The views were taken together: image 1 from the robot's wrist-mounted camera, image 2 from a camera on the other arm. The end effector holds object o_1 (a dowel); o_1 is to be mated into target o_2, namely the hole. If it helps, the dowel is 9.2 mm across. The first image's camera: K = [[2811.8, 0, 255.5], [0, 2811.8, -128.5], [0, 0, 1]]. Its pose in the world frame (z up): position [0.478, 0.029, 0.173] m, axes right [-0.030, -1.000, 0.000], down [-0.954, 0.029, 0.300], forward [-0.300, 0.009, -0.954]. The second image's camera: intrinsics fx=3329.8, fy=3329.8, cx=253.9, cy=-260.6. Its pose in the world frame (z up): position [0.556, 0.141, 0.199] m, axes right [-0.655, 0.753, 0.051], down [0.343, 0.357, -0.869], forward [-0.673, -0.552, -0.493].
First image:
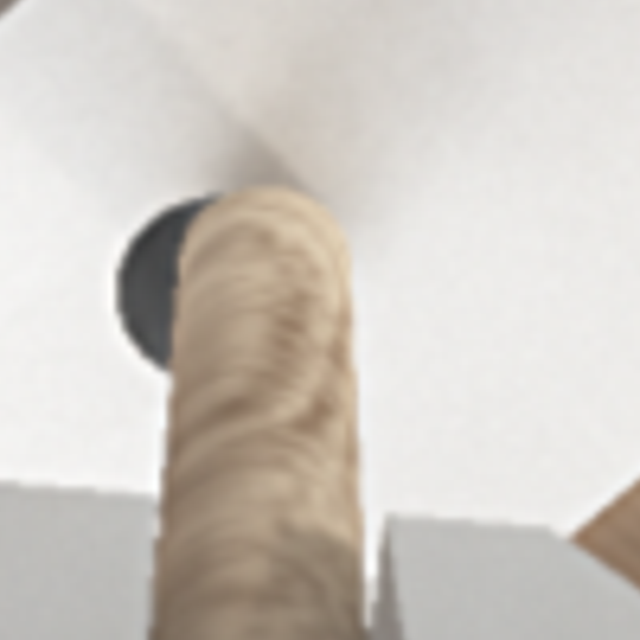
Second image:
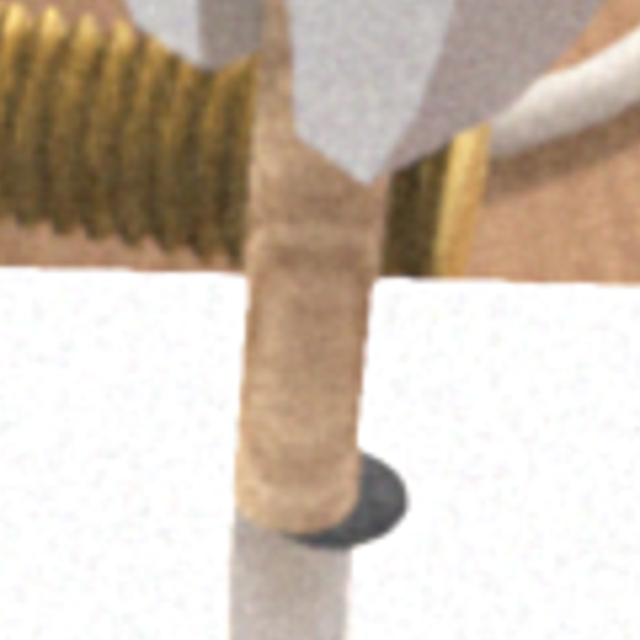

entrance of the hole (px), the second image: (333, 495)
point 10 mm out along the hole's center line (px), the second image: (342, 386)
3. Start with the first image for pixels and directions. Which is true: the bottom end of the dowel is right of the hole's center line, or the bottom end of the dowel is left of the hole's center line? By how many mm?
right, 2.5 mm
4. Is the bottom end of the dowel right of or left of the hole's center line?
right
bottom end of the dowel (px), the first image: (265, 266)
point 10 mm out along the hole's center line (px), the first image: (217, 381)
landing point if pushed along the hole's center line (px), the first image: (265, 264)
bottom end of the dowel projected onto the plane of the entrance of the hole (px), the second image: (292, 489)
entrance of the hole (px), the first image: (219, 292)
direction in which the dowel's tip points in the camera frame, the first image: [0.01, -0.30, 0.95]
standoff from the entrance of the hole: 0.2 mm
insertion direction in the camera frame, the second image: [-0.05, 0.87, 0.49]
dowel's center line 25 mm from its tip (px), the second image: (317, 208)
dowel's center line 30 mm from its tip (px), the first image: (259, 567)
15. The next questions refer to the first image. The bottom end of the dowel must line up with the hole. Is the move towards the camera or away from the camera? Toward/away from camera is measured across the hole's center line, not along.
away
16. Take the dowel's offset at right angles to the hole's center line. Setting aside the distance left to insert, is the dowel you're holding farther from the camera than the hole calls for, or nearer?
Nearer
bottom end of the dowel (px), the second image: (292, 486)
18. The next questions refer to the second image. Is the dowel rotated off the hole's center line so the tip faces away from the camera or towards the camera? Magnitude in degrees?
0°
